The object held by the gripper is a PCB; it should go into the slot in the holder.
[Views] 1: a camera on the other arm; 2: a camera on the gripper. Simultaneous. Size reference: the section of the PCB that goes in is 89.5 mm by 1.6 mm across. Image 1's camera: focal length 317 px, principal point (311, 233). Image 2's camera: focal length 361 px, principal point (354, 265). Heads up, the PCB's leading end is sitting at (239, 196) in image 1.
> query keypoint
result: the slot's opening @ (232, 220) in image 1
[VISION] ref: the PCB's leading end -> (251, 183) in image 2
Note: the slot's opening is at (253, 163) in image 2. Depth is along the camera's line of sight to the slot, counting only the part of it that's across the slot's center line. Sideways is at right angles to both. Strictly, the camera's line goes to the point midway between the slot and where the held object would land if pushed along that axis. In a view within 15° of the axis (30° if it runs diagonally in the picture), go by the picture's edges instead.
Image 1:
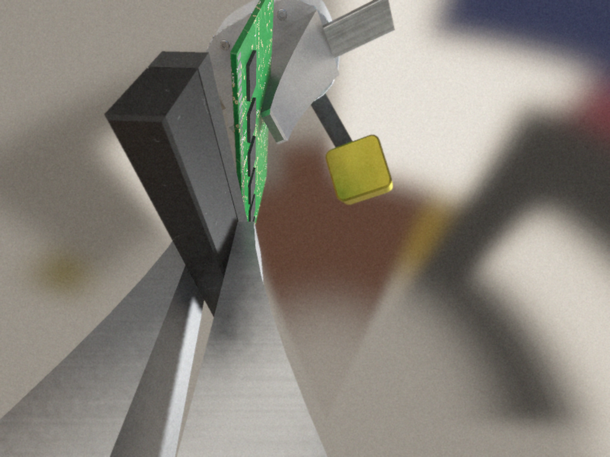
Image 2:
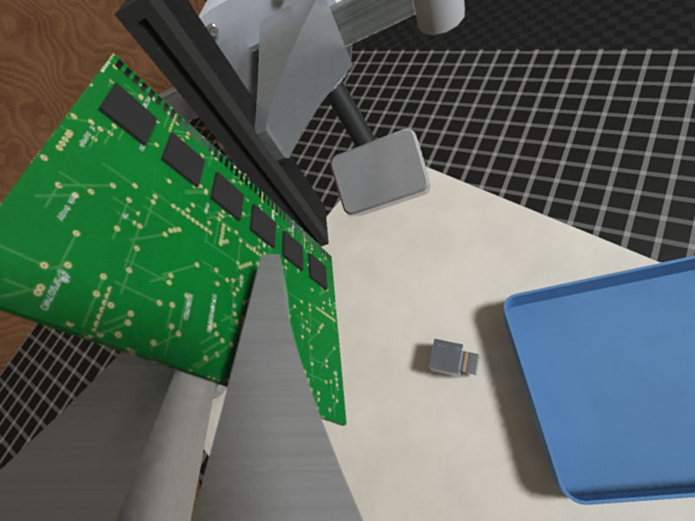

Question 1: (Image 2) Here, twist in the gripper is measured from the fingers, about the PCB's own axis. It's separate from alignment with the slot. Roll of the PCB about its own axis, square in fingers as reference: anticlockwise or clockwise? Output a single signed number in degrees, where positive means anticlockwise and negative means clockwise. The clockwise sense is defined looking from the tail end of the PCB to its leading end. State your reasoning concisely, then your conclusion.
Across its leading end, its midline runs from (120, 63) to (326, 253)
Square in the fingers, that would run from (211, 30) to (272, 267)
So it's rolled about 31° anticlockwise
Answer: 31

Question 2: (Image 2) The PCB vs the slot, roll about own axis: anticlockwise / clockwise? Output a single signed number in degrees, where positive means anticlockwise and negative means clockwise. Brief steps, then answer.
Across its leading end, its midline runs from (120, 63) to (326, 253)
Matched to the slot, that would run from (139, 49) to (314, 259)
So it's rolled about 8° anticlockwise
Answer: 8

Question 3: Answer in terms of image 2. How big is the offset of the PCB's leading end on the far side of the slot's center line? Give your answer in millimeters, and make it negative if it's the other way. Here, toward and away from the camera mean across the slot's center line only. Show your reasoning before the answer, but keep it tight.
Image 2: leading end at (251, 183), slot at (253, 163)
Image 1: leading end at (239, 196), slot at (232, 220)
Let g be the gap along the axis, d the offset away from image 2's camera, and s the offset to the right in image 2
s ≈ 0.0 mm
In image 2 it looks 6.4 mm out along the axis: 0.59 g + 0.81 d = 6.4
In image 1 it looks -0.1 mm across the axis (right is positive): -0.87 d + 0.49 s = -0.1
Solving: g = 10.7 mm, d = 0.1 mm
Answer: 0.1

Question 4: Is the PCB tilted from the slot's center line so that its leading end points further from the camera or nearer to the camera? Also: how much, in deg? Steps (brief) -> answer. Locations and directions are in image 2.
If it were straight, the PCB would be seen about 39° from end-on
It's seen about 39° from end-on
Its tail end leans 39 - 39 = 0°
Answer: 0°
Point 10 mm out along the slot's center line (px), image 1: (239, 198)
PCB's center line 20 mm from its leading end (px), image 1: (250, 159)
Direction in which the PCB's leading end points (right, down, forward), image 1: [-0.06, 0.76, -0.64]
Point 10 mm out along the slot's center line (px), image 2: (251, 182)
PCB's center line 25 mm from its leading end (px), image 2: (244, 242)
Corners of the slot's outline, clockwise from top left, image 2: (141, 28), (150, 23), (317, 240), (311, 242)
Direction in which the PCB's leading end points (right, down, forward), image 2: [-0.11, -0.78, 0.62]
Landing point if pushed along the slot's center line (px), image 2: (253, 163)
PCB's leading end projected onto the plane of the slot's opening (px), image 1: (232, 220)
